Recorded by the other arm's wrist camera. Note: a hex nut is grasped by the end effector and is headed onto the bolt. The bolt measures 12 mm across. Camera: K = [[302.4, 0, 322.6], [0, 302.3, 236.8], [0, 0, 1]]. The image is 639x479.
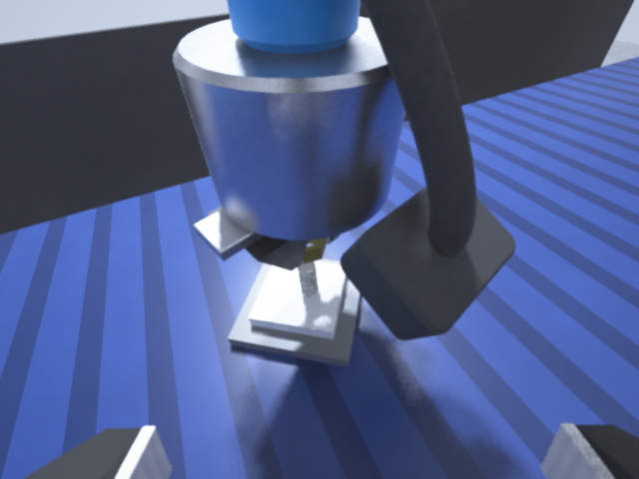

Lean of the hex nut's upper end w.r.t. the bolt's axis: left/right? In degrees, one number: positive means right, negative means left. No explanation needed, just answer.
0.4
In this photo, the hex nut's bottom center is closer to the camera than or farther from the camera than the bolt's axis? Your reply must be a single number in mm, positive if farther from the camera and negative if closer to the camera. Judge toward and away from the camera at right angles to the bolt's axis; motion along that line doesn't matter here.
2.9
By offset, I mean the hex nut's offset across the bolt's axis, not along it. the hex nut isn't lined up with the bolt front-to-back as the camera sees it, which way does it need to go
forward, toward the camera
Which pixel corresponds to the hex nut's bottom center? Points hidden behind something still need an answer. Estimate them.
(308, 251)
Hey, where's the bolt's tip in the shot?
(306, 265)
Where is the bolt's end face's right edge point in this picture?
(315, 264)
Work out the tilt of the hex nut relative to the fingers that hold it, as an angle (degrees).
5.5 degrees
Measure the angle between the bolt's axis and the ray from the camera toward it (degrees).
41.9 degrees
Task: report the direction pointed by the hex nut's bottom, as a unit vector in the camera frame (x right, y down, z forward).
[0.06, 0.74, 0.67]
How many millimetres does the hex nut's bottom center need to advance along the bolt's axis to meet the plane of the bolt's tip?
9.6 mm
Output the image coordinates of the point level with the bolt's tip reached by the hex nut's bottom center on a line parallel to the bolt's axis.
(310, 261)
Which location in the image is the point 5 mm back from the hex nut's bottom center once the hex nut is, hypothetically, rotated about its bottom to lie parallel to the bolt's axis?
(307, 245)
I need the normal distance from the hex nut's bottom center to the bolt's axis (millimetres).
3.9 mm
